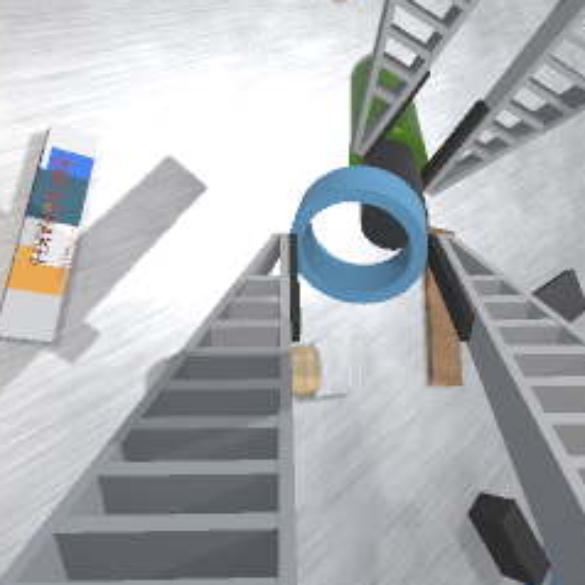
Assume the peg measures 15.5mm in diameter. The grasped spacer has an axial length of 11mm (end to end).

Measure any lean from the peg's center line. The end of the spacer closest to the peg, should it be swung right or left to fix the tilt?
It should be swung left.
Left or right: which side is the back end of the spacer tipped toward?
Left
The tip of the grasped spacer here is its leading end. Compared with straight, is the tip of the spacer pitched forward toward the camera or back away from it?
The tip is pitched back away from the camera.
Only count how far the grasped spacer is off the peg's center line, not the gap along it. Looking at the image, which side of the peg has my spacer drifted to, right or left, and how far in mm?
Left, 7.6 mm
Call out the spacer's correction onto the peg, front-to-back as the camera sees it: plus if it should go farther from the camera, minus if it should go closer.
+1.8 mm
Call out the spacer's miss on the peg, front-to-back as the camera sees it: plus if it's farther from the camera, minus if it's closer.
-1.8 mm
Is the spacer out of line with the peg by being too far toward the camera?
Yes
